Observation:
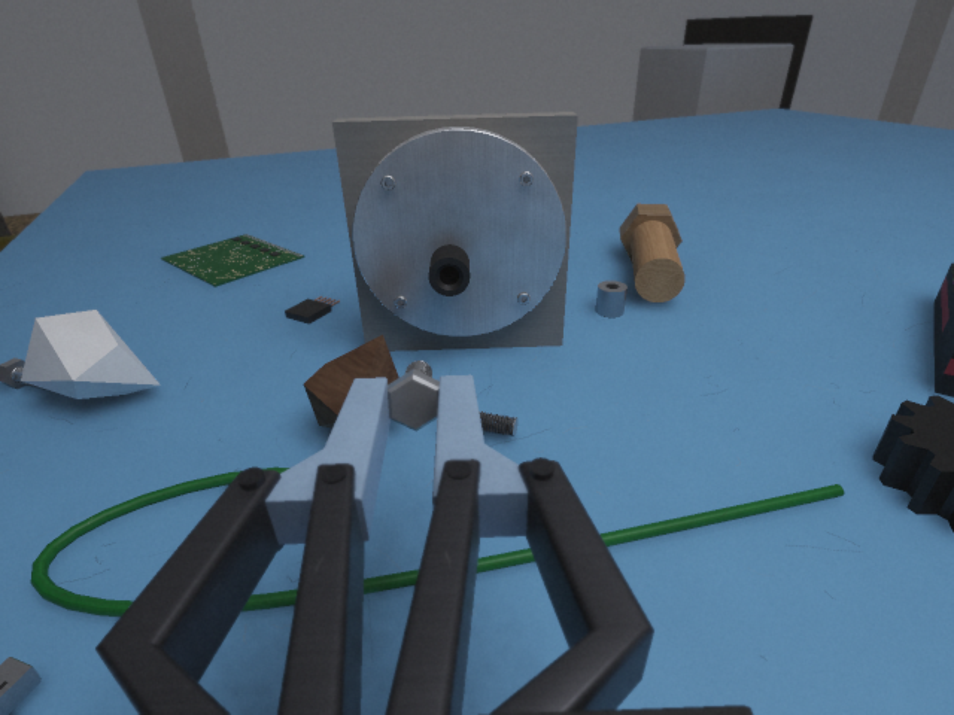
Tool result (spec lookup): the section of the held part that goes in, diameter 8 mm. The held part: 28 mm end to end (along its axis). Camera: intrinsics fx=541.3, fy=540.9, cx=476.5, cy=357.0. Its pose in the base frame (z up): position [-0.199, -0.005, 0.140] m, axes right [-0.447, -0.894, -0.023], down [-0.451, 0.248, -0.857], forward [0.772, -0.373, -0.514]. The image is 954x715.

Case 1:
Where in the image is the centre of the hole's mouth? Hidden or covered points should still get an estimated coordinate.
[449, 277]

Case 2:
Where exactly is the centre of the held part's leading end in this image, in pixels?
[419, 373]

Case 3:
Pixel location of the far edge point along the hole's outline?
[448, 286]

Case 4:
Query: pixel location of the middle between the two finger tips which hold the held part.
[415, 396]

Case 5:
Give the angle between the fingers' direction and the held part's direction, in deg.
18.5

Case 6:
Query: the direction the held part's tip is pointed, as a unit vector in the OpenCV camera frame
[-0.06, -0.23, 0.97]

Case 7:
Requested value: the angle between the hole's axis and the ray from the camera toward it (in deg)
22.5

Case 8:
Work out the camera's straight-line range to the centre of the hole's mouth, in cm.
23.7 cm

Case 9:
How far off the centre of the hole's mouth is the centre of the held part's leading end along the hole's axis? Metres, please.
0.087 m

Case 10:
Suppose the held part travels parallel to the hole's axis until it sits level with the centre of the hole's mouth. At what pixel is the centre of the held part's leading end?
[433, 263]

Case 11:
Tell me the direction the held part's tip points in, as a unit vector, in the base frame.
[0.88, -0.36, -0.30]

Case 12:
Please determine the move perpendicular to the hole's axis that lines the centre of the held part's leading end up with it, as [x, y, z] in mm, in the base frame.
[-2.8, -5.9, -6.5]

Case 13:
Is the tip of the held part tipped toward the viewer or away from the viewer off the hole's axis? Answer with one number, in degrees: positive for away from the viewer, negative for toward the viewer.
17.6

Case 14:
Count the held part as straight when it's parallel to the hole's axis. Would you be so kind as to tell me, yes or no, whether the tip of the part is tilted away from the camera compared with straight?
Yes

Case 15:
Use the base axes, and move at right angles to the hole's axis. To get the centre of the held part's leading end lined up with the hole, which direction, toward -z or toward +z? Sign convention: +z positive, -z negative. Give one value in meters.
-0.007

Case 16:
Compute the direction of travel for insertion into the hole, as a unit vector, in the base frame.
[0.90, -0.43, 0.00]

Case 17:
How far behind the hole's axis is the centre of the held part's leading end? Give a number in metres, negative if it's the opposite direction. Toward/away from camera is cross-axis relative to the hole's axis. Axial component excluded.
-0.006

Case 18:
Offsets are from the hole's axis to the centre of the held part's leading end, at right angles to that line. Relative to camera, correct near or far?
Far
